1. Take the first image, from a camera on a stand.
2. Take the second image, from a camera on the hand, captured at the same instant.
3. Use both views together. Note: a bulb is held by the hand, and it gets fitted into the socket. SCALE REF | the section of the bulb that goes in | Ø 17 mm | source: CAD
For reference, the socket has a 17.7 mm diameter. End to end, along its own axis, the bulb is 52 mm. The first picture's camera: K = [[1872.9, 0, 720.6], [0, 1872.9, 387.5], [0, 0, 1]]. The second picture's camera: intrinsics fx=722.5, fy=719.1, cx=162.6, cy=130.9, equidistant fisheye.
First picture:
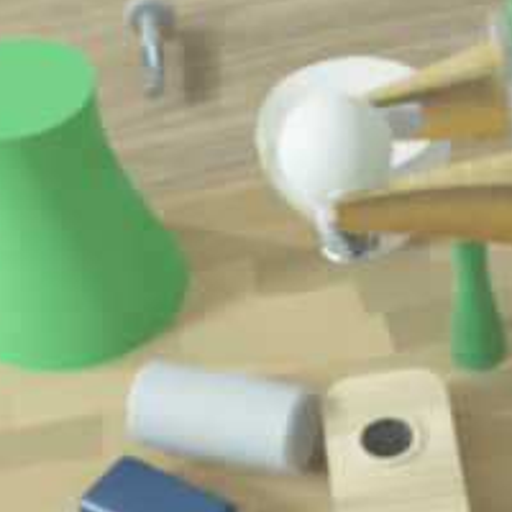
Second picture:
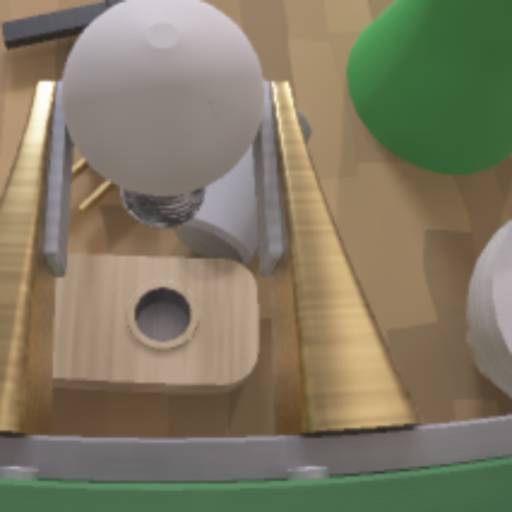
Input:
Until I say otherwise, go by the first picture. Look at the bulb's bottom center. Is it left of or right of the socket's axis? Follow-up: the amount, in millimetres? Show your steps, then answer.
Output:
Bottom at (350, 243), socket at (387, 437)
Gap along the axis ≈ 88.3 mm
Pushed straight in, it lands at (380, 438)
Its miss has a component of 6.8 px left
Scale that way ≈ 3.11 px/mm
Offset = 6.8 / 3.11 = 2.2 mm
So: left, 2.2 mm

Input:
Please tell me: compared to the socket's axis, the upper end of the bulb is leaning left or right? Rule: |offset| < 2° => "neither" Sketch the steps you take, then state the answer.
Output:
Bottom at (350, 243)
50 mm back along its center line: (331, 110)
If it were straight, that would be at (330, 110)
The difference has a component of 0.9 px right
At about 3.75 px/mm, that's 0.9 / 3.75 = 0.2 mm
Its upper end leans asin(0.2 / 50) = 0° that way
So: neither
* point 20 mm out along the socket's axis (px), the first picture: (381, 397)
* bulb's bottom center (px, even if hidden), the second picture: (163, 191)
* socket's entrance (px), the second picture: (162, 314)
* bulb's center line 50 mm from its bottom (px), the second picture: (162, 42)
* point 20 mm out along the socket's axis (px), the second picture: (162, 296)
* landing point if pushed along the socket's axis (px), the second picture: (163, 307)

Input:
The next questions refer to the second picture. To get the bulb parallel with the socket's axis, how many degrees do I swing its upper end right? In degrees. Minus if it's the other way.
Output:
0
